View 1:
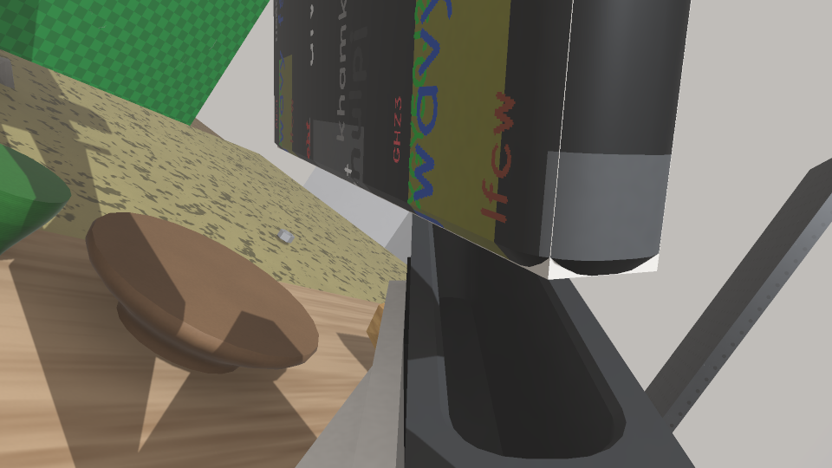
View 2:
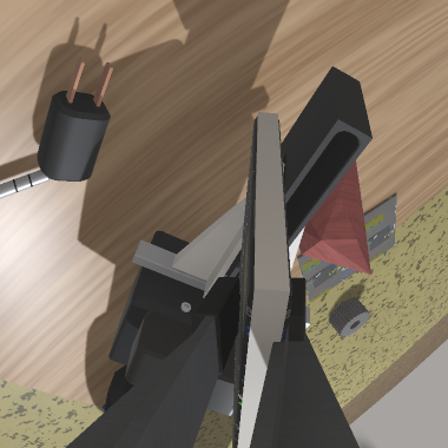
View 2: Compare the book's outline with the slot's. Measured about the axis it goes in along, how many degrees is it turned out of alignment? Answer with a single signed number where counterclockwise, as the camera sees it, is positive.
+21 degrees
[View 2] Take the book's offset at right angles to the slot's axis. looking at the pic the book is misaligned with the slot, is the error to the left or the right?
to the left
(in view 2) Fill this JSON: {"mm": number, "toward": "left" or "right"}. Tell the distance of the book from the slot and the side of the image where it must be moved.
{"mm": 12.9, "toward": "right"}
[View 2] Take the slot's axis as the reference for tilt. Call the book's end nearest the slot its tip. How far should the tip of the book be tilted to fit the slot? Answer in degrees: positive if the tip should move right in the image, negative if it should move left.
+4°
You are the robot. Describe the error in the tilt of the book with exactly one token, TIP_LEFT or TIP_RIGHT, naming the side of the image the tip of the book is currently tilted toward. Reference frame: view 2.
TIP_LEFT
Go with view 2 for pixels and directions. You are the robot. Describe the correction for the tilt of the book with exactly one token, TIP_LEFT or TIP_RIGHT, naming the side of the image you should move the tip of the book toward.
TIP_RIGHT
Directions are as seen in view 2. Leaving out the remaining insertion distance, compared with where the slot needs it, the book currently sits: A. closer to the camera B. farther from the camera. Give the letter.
A
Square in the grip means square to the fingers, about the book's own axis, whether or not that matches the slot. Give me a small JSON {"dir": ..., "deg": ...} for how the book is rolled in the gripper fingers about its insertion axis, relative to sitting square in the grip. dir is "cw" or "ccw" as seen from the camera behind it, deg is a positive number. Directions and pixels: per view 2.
{"dir": "cw", "deg": 9}
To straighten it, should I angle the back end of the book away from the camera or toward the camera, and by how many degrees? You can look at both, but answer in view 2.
Away from the camera, 4 degrees
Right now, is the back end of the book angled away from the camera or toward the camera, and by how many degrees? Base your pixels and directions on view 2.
Toward the camera, 4 degrees
